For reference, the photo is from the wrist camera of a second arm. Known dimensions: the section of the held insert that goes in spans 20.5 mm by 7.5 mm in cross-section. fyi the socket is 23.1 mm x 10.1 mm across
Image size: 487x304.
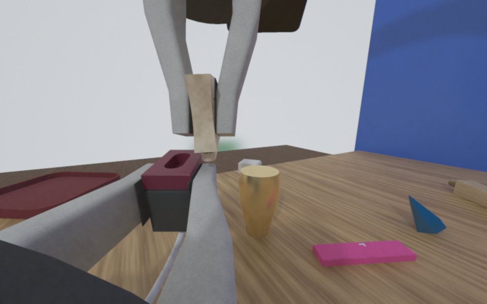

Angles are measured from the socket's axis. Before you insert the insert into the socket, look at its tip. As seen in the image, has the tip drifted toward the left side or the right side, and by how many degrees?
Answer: The right side, 1.7 degrees

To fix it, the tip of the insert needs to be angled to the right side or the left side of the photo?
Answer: It needs to be angled to the left side.

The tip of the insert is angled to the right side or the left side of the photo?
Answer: It is angled to the right side.

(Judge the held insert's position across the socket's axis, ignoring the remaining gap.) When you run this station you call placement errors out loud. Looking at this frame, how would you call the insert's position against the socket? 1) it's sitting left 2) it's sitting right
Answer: 2

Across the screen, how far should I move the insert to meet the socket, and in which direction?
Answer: 18.1 mm to the left
